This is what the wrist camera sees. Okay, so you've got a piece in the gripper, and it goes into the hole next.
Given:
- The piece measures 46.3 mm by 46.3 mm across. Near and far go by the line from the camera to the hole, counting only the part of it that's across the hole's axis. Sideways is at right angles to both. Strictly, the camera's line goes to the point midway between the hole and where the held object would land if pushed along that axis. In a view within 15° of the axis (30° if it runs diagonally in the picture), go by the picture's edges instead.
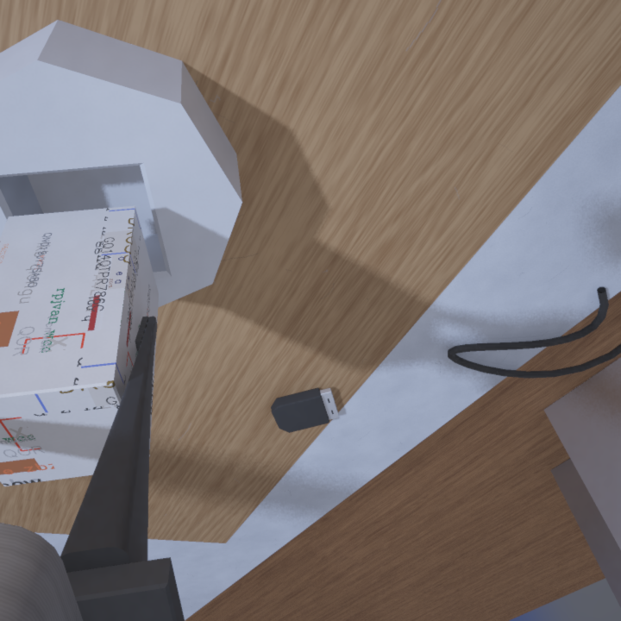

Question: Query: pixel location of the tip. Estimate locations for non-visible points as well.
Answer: [90, 257]
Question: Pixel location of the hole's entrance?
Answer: [88, 231]
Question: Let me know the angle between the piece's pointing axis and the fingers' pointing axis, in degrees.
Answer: 20
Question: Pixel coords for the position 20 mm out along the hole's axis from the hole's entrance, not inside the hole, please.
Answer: [81, 262]
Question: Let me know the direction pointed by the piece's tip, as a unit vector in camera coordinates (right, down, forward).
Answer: [-0.14, -0.70, 0.70]
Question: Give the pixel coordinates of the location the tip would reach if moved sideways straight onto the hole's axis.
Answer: [85, 244]
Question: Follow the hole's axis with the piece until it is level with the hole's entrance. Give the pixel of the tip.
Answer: [92, 245]
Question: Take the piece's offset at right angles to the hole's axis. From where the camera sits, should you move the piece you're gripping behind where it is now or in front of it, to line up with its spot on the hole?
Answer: In front
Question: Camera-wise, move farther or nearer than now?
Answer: Nearer
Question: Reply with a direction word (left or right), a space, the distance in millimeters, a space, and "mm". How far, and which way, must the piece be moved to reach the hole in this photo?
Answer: left 2.8 mm
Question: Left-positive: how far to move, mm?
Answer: 2.8 mm
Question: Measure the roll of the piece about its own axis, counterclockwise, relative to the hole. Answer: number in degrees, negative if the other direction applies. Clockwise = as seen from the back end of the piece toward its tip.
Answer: 0
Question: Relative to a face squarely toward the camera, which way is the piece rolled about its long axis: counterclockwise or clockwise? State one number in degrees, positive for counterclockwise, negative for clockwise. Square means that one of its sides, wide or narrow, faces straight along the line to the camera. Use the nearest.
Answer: 24
